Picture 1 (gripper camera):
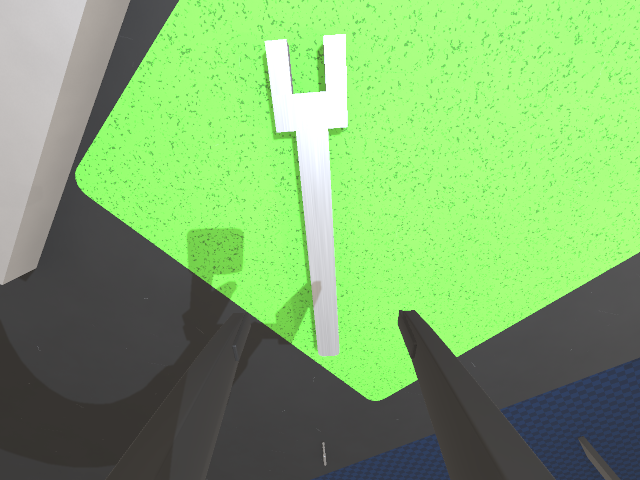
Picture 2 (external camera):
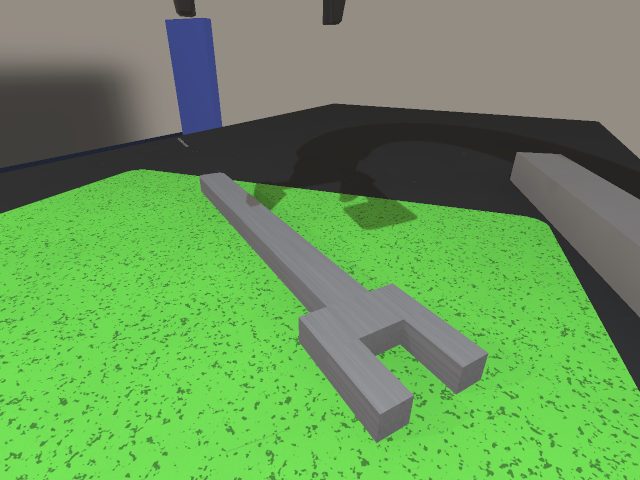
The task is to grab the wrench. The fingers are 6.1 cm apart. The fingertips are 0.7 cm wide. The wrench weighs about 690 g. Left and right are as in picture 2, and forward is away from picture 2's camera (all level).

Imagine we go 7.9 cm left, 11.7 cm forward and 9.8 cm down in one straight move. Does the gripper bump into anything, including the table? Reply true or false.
false
